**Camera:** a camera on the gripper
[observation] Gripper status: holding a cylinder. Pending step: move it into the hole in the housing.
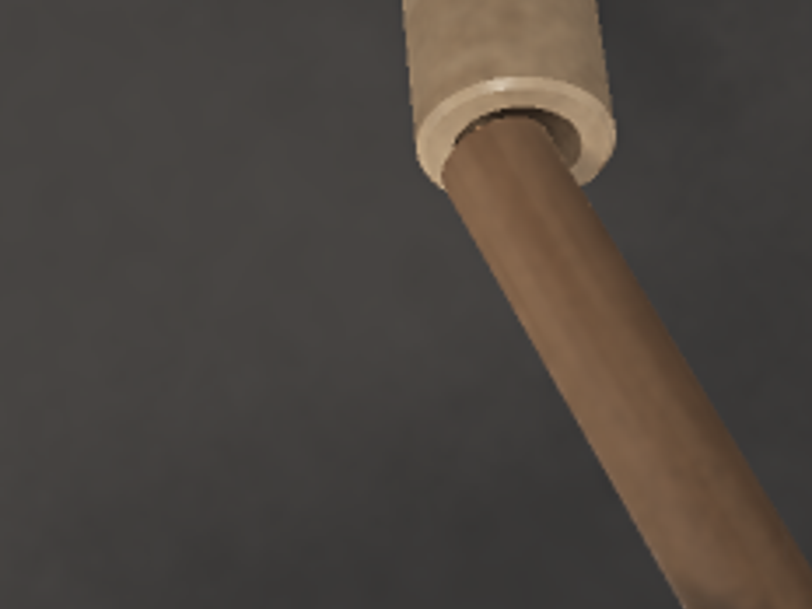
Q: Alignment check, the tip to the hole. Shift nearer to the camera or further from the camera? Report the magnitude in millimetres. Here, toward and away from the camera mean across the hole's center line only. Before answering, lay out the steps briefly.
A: Tip at [493, 155], hole at [517, 149]
Gap along the axis ≈ 1.9 mm
Pushed straight in, it lands at [489, 125]
Its miss has a component of 26.7 px nearer to the camera
Scale that way ≈ 13.14 px/mm
Offset = 26.7 / 13.14 = 2.0 mm
=> 2.0 mm further
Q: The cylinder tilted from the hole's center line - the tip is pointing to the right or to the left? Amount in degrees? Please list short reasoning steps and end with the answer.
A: Tip at [493, 155]
20 mm back along its center line: [676, 468]
If it were straight, that would be at [533, 505]
The difference has a component of 146.9 px to the right
At about 22.54 px/mm, that's 146.9 / 22.54 = 6.5 mm
Its back end leans asin(6.5 / 20) = 19° that way, so its tip points to the left
=> 19° left
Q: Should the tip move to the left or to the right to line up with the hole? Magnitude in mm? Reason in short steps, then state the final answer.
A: Tip at [493, 155], hole at [517, 149]
Gap along the axis ≈ 1.9 mm
Pushed straight in, it lands at [489, 125]
Its miss has a component of 24.6 px to the left
Scale that way ≈ 20.37 px/mm
Offset = 24.6 / 20.37 = 1.2 mm
=> 1.2 mm right
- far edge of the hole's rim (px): [522, 190]
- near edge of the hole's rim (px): [512, 107]
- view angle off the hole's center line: 50°
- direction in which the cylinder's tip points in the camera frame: [-0.48, -0.76, 0.44]
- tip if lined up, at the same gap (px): [521, 179]
